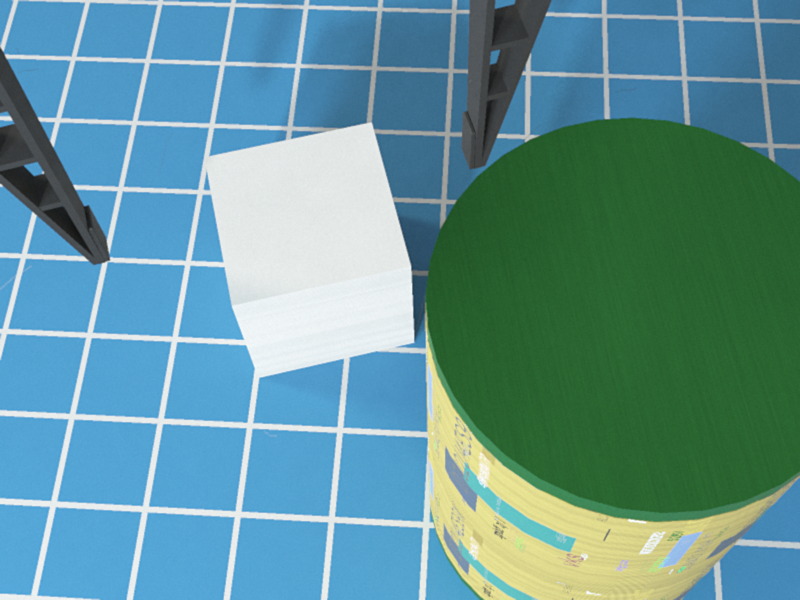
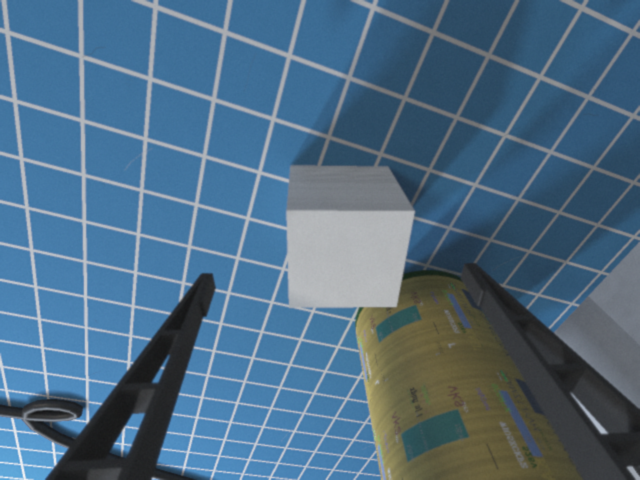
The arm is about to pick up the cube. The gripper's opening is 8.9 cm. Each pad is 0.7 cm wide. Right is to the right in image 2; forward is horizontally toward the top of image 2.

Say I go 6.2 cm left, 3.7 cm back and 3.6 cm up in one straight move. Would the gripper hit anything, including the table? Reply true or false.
false
